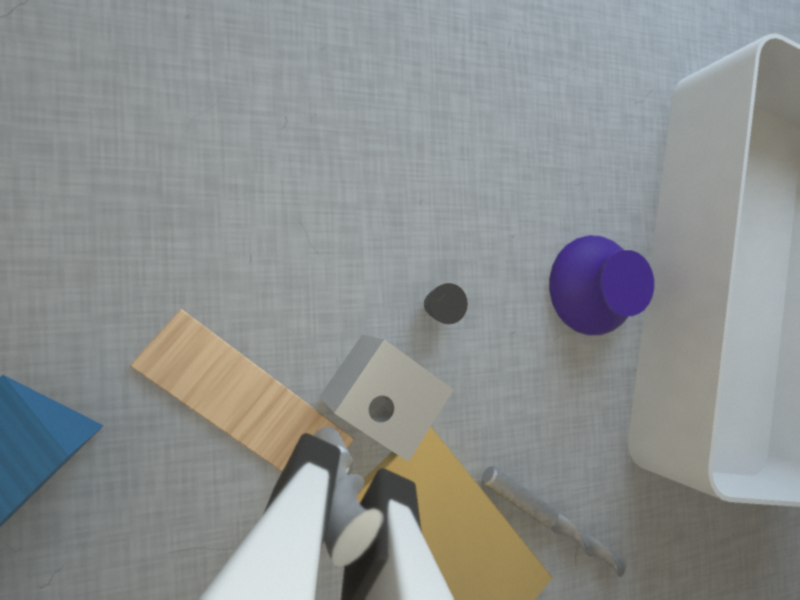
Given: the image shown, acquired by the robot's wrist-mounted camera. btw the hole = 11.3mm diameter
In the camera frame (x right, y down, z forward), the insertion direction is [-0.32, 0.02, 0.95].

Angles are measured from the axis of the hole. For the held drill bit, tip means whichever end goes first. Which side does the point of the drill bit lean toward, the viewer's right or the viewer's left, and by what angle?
The viewer's right, 7°
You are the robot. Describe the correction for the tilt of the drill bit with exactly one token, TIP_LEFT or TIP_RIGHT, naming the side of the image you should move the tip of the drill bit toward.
TIP_LEFT
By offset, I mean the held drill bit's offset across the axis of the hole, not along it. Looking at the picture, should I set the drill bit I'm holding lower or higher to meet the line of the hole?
higher
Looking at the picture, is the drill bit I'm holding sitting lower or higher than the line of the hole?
lower
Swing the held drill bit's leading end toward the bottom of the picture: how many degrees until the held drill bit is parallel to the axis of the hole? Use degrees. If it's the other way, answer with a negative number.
-7
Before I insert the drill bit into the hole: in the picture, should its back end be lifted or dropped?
Dropped
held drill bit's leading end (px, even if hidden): [326, 440]
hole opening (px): [381, 409]
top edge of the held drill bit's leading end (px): [326, 429]
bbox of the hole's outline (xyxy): [368, 395, 394, 422]
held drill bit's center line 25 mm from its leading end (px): [329, 451]
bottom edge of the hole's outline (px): [381, 422]
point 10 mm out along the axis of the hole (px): [388, 414]
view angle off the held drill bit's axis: 9°
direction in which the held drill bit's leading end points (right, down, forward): [-0.20, 0.14, 0.97]
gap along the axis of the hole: 2.9 mm
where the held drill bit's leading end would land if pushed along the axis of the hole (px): [325, 438]
